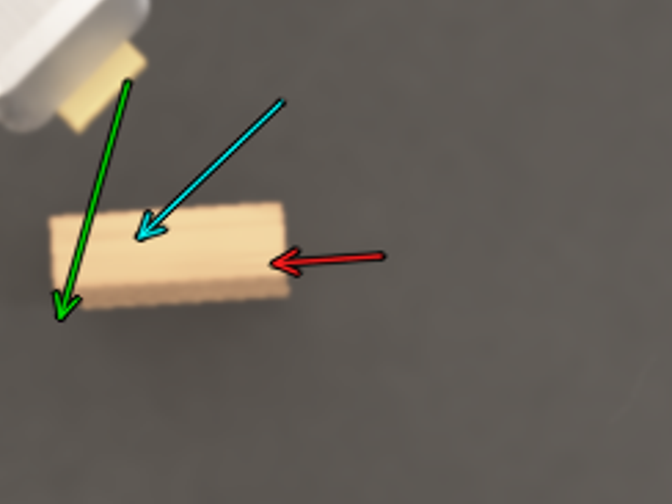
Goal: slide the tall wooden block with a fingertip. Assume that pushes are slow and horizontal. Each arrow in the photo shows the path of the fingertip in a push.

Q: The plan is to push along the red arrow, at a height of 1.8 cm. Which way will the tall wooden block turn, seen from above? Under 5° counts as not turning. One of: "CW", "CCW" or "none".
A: none

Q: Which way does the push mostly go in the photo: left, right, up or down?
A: left

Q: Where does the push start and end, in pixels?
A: From (381, 256) to (274, 263)
